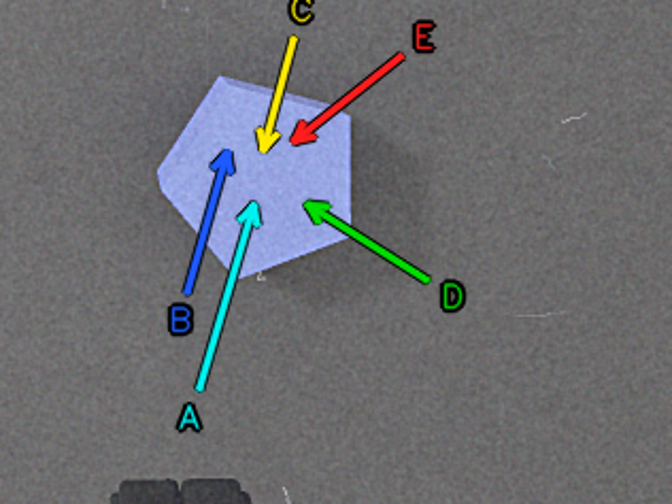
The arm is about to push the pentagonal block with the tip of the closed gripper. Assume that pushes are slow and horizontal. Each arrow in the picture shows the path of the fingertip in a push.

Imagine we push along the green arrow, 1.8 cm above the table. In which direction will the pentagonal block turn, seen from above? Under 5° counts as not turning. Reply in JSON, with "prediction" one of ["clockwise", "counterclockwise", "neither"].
{"prediction": "neither"}
